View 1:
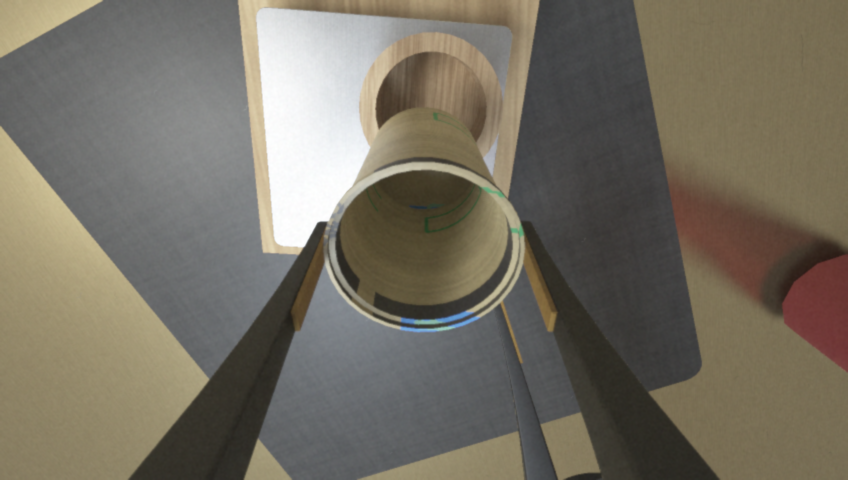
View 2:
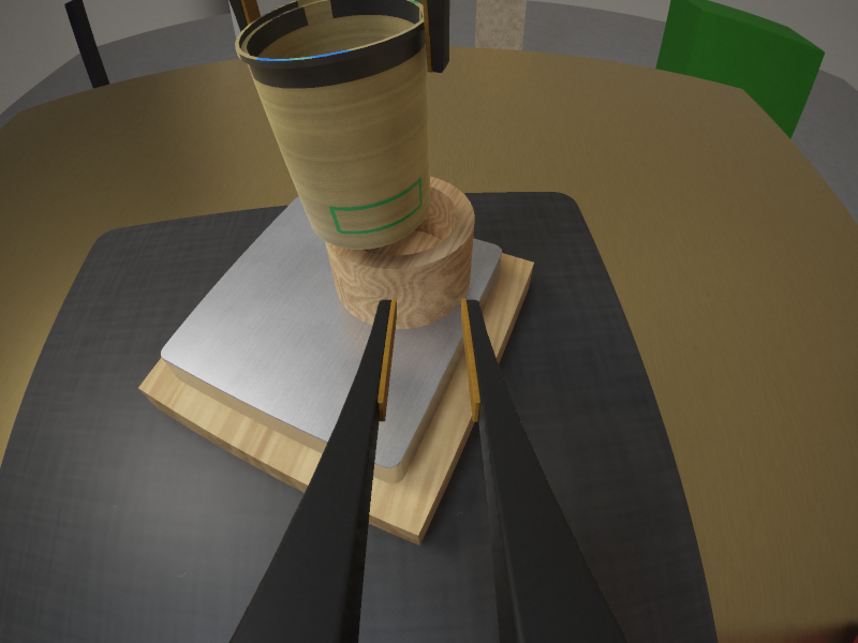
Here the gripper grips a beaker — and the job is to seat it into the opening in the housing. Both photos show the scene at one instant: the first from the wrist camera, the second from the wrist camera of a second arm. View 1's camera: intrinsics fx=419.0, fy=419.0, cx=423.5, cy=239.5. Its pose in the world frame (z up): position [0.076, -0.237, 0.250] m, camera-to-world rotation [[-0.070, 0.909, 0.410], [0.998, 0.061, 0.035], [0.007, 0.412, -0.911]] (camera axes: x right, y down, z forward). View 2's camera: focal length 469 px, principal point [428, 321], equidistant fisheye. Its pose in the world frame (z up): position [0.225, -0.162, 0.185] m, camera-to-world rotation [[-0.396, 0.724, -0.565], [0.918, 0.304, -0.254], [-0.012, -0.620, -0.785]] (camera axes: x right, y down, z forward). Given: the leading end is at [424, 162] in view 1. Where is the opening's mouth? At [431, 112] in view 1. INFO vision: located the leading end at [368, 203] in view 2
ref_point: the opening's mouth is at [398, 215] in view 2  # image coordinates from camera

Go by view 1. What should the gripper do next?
Swing the beaker's back end 7° toward the top of the picture, pivoting on its leading end. Shift the beaker 3.0 mm to the right and 16.5 mm toward the top of the picture. Then push it straight in.
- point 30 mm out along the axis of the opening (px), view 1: [432, 124]
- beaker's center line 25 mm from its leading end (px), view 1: [424, 188]
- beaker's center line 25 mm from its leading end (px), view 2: [356, 145]
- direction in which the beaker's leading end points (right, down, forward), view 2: [0.06, 0.53, 0.85]
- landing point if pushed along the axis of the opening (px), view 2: [373, 240]
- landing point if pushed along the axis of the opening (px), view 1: [423, 152]
